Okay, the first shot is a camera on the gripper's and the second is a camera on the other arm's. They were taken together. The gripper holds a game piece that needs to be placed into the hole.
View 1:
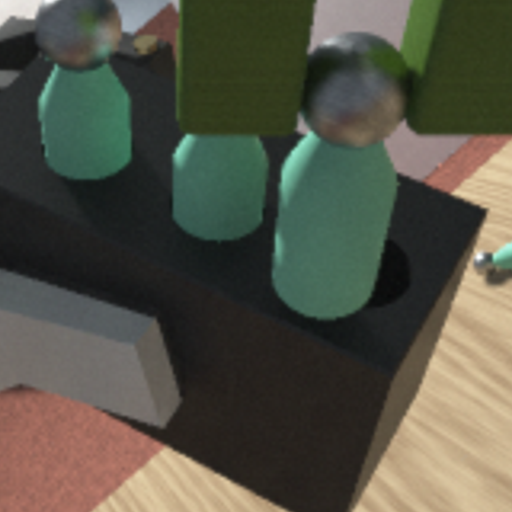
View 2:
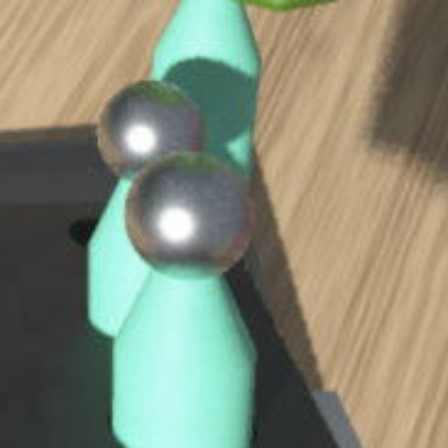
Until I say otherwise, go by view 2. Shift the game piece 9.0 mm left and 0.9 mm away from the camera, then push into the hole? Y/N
No. Tilt the game piece's tail end 3° left, pivoting on its leading end. Then make that move, and slide it straight in.
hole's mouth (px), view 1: (361, 267)
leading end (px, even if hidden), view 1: (322, 278)
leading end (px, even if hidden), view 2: (193, 200)
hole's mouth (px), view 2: (122, 232)
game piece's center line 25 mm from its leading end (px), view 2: (212, 10)
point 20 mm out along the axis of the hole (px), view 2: (124, 86)
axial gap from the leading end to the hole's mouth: 5.4 mm
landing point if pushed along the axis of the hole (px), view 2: (192, 239)
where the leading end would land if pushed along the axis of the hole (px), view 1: (317, 303)
